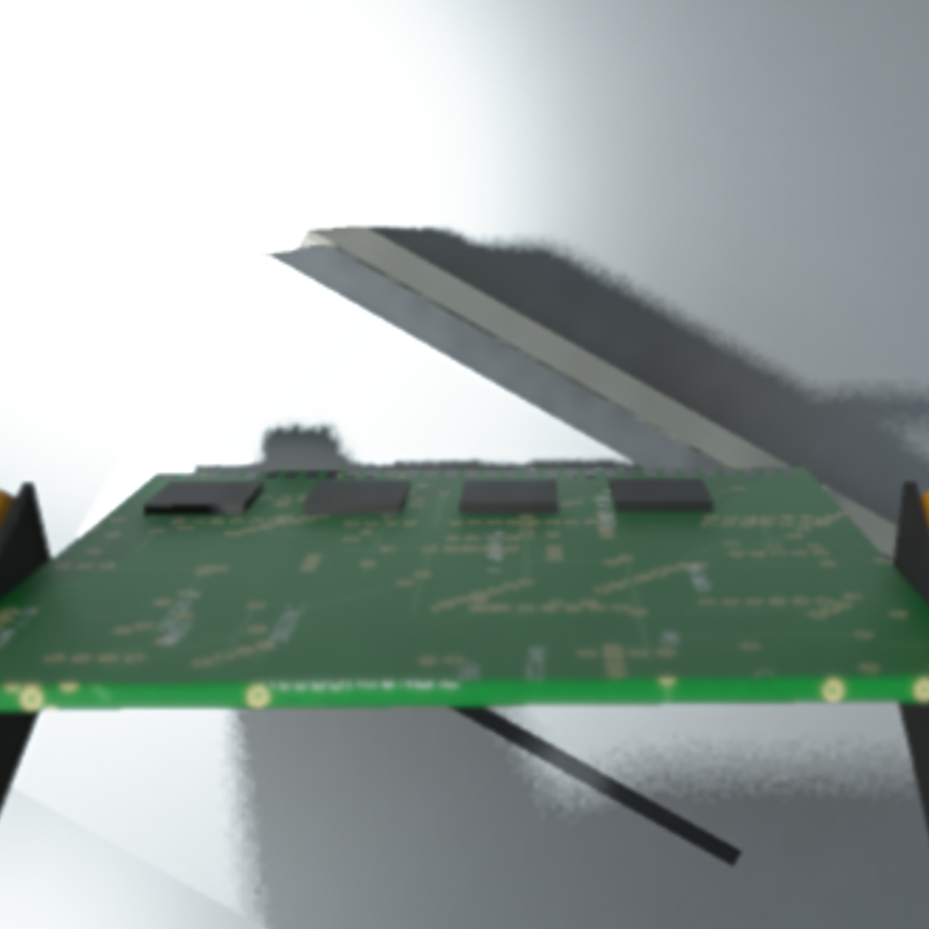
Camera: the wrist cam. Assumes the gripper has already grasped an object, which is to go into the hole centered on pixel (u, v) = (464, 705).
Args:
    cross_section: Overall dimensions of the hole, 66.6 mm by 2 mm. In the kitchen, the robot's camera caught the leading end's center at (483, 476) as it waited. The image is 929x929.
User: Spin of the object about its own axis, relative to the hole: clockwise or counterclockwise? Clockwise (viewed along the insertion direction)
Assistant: Counterclockwise
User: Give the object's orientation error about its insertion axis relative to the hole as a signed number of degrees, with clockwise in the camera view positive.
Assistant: -29.4°
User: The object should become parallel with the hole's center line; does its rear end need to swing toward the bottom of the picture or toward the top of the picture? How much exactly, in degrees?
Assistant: Up, 1.5°
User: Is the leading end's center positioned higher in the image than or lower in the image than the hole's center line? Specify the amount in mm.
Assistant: Higher, 25.3 mm
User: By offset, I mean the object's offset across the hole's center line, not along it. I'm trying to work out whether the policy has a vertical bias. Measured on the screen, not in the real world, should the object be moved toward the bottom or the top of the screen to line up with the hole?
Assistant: Bottom
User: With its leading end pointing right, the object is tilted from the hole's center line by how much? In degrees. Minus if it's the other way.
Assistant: -2.5
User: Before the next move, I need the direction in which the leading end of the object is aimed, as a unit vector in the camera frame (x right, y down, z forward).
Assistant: [-0.03, -0.06, 1.00]
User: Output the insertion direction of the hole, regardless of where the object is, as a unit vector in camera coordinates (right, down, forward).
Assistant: [0.01, -0.04, 1.00]
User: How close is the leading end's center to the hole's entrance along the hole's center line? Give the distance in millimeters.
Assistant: 4.7 mm
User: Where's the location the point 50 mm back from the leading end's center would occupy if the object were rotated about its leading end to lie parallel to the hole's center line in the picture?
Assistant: (429, 604)
